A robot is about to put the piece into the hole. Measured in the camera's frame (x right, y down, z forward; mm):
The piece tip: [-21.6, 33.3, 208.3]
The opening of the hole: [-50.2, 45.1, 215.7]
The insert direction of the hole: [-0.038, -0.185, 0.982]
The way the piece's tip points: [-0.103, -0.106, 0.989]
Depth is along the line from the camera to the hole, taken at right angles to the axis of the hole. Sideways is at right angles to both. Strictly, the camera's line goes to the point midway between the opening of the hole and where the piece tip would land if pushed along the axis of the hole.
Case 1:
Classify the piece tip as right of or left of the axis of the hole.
right
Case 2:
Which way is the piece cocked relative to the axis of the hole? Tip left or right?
left
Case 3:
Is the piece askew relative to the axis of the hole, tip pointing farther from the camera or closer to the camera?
farther
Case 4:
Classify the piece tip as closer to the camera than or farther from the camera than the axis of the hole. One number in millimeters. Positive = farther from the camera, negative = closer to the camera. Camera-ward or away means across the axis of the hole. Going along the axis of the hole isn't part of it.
-21.9
